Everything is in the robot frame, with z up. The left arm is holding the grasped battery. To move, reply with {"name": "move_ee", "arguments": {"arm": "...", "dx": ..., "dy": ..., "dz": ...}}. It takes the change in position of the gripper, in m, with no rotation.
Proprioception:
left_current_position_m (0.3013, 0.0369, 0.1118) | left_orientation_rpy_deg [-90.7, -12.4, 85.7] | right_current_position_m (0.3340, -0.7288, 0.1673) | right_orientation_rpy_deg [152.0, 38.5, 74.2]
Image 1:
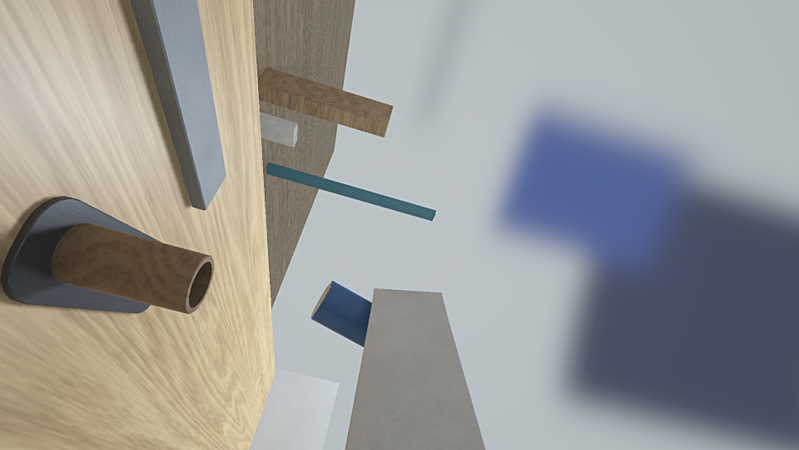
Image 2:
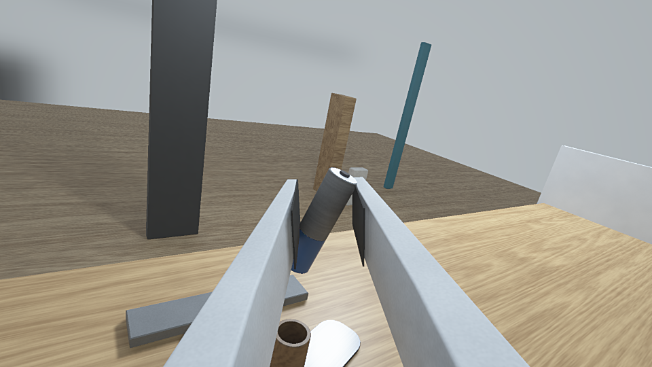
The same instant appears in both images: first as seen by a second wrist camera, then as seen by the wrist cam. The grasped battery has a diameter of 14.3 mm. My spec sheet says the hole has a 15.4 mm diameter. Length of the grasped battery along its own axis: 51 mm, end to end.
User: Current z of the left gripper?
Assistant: 0.1118 m
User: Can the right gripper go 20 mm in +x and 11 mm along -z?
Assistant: {"name": "move_ee", "arguments": {"arm": "right", "dx": 0.0200, "dy": 0.0000, "dz": -0.0110}}
